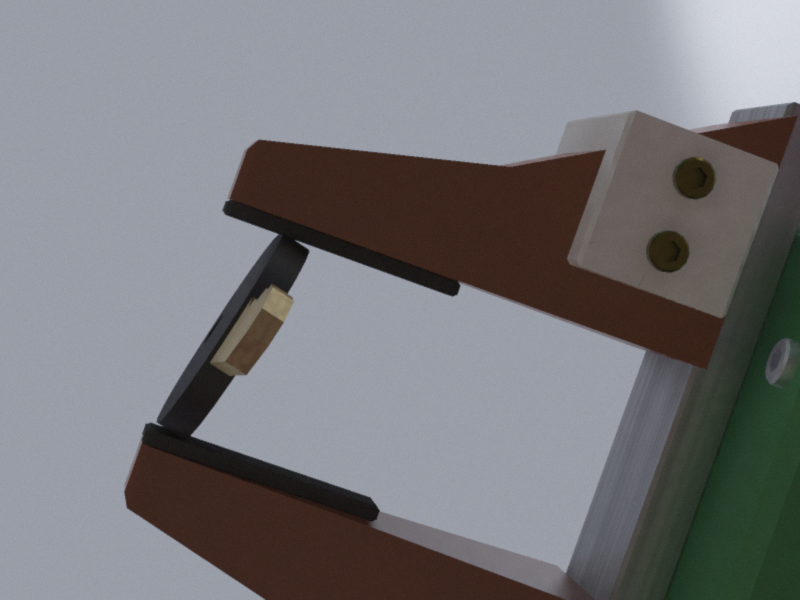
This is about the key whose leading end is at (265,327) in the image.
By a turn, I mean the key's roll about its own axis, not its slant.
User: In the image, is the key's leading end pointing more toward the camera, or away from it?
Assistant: toward
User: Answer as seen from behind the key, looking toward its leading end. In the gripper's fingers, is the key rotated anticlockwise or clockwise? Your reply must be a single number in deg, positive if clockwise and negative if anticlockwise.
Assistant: -14
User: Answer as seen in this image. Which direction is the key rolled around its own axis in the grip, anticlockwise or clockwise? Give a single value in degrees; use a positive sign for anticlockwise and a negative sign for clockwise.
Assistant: -14
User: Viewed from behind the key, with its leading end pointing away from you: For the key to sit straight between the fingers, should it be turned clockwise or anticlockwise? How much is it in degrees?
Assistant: 14° clockwise
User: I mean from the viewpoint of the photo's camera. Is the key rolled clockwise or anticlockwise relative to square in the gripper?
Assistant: clockwise
